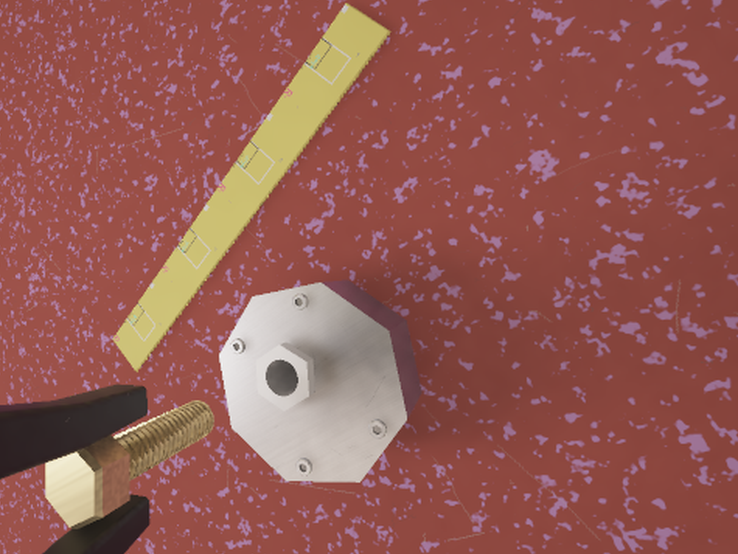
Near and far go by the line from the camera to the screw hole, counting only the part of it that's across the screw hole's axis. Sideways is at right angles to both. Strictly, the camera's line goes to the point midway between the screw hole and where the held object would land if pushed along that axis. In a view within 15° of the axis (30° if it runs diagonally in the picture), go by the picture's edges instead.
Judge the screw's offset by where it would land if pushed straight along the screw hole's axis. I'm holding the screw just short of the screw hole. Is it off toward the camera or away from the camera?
It's off away from the camera.
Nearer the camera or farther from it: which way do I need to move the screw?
Nearer the camera.
